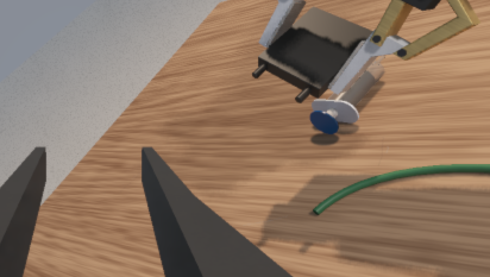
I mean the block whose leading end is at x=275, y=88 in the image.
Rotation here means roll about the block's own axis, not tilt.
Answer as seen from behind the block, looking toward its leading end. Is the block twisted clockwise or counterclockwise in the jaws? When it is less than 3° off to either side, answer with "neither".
clockwise
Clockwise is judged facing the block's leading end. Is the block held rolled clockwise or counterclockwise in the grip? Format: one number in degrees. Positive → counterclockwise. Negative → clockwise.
7.7
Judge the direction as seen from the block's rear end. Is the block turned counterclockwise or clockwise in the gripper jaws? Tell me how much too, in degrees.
clockwise, 7.7°
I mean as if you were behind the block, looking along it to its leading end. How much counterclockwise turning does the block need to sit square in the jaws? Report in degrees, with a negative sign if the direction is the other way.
7.7
